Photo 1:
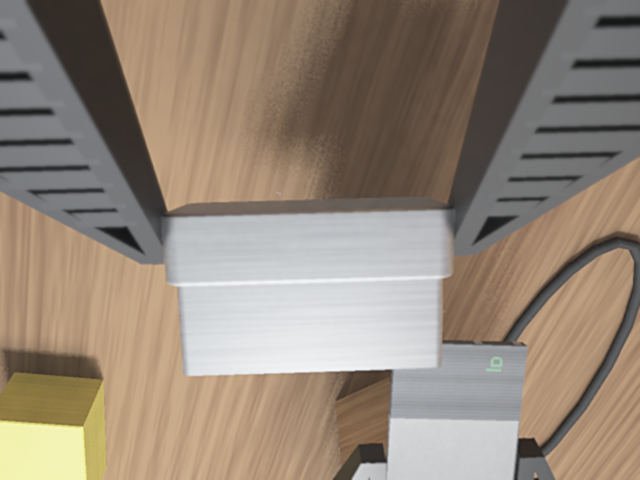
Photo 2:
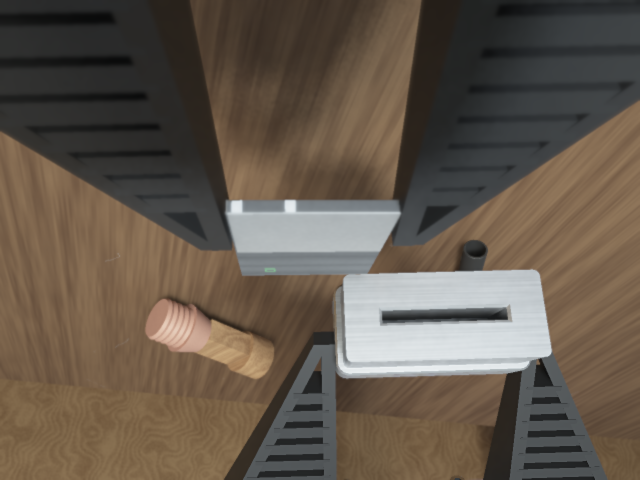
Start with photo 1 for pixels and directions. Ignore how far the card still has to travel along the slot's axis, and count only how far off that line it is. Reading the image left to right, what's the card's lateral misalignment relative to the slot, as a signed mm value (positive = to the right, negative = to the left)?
+25.2 mm
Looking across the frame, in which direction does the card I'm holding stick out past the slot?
To the right.
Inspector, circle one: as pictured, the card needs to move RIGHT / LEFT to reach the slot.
Left
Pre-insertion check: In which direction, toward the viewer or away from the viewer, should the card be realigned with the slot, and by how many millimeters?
Toward the viewer, 12.9 mm
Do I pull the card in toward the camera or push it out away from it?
Pull it in toward the camera, 12.9 mm.
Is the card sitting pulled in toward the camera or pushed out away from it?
Pushed out away from the camera, 12.9 mm.
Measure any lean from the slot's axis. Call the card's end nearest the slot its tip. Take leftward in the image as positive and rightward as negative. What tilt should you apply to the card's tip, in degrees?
4°
